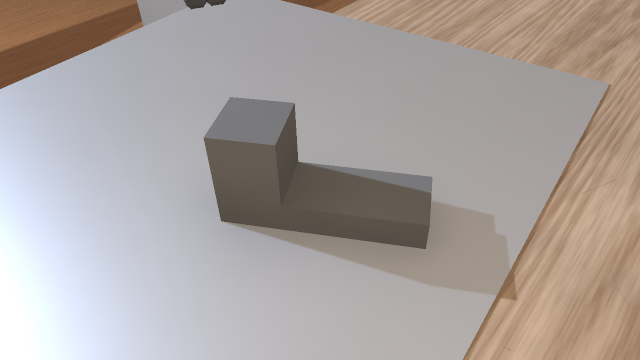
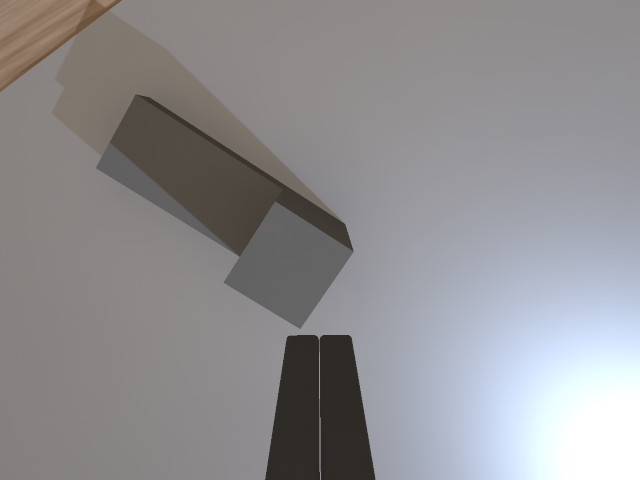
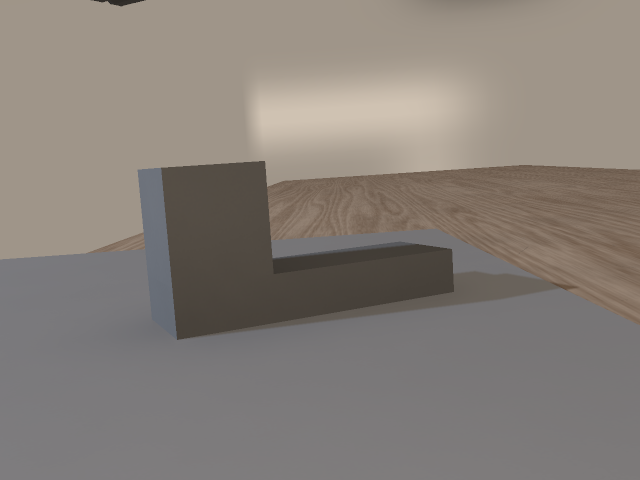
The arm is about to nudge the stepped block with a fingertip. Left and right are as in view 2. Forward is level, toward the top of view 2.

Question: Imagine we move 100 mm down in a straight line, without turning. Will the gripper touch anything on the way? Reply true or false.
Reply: true
